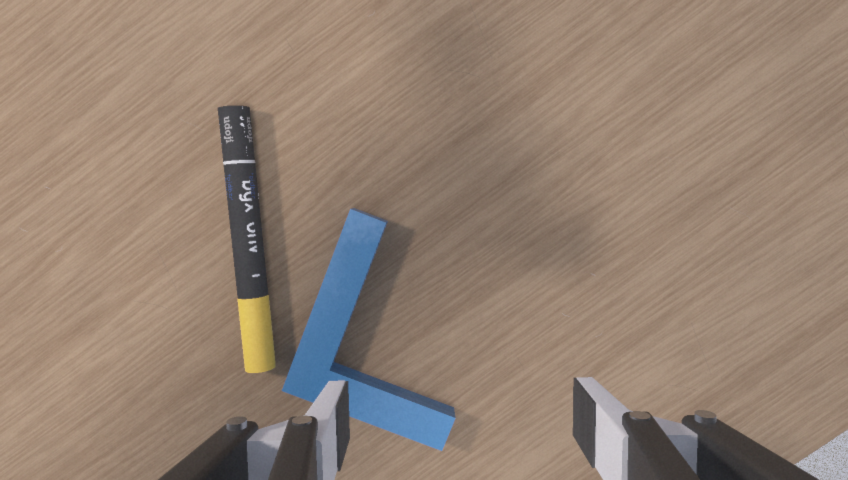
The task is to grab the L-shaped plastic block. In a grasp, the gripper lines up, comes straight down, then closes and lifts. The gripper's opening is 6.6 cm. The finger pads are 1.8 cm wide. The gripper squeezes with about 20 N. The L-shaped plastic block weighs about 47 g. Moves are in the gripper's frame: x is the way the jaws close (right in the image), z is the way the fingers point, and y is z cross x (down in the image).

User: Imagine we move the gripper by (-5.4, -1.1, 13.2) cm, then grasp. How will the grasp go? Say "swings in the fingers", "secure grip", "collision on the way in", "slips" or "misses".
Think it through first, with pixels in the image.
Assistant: Open fingertips: (281, 290) and (405, 288)
Their height above the table: 1.1 cm
Way in: clear.
The fingers overlap it by 0.4 cm from their tips.
Width at the pads: 2.8 cm
Once gripped, the pads press on it head-on.
Weight: about 47 g
Center of mass: (356, 346), 3.3 cm horizontally from the middle of where it's gripped
The pads can hold that.
Answer: secure grip
